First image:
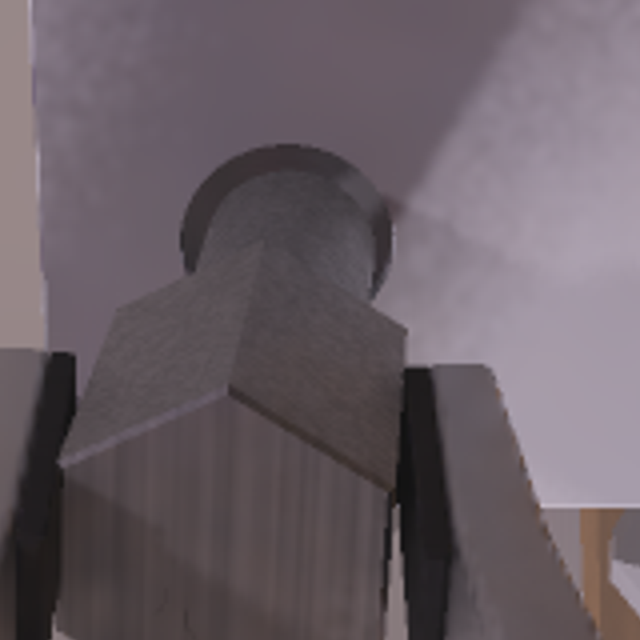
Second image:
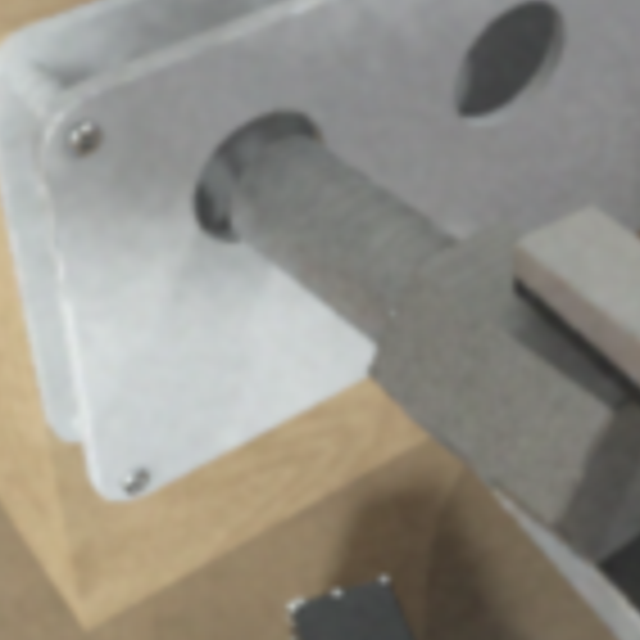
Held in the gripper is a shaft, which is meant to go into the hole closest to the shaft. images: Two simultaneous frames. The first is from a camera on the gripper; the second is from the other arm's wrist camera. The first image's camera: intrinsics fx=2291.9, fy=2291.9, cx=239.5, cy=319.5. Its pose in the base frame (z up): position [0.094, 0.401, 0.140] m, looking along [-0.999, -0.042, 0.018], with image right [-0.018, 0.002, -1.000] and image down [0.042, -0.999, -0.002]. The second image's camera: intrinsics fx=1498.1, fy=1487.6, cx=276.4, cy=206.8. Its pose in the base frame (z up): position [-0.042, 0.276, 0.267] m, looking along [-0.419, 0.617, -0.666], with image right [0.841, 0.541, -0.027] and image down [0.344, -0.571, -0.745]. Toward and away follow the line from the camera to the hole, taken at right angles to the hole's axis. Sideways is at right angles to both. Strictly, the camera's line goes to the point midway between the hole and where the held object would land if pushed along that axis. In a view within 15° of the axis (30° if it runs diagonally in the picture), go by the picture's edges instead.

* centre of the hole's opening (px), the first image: (287, 244)
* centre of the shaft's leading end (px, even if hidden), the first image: (291, 245)
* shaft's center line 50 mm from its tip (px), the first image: (241, 474)
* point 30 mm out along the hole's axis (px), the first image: (287, 387)
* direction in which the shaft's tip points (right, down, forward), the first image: [0.10, -0.38, 0.92]
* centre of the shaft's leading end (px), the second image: (272, 185)
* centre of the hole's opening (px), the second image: (260, 177)
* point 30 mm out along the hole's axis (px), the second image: (399, 310)
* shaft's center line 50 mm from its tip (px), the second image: (548, 388)
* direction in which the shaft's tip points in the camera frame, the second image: [-0.60, -0.46, 0.65]
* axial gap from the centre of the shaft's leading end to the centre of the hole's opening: 2 mm
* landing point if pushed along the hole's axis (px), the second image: (265, 178)
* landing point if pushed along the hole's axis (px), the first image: (291, 237)

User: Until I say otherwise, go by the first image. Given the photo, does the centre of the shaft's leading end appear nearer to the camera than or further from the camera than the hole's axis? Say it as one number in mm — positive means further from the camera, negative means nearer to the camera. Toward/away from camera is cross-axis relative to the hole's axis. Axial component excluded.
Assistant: -1

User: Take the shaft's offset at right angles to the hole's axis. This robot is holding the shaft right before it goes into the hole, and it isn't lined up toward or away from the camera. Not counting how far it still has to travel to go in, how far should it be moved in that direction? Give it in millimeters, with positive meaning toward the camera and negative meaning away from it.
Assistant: -1 mm

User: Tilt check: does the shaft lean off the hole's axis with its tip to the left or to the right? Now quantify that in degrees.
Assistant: right, 5°

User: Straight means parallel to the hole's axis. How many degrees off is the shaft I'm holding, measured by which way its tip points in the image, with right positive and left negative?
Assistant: 5°

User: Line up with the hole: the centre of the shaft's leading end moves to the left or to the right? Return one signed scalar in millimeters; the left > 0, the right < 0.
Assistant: 0

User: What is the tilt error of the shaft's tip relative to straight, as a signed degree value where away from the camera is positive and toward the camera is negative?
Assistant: +4°

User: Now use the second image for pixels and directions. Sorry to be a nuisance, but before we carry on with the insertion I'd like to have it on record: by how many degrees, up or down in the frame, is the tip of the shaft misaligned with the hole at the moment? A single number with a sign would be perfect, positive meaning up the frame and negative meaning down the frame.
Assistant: -5°

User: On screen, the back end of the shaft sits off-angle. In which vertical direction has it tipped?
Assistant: Up
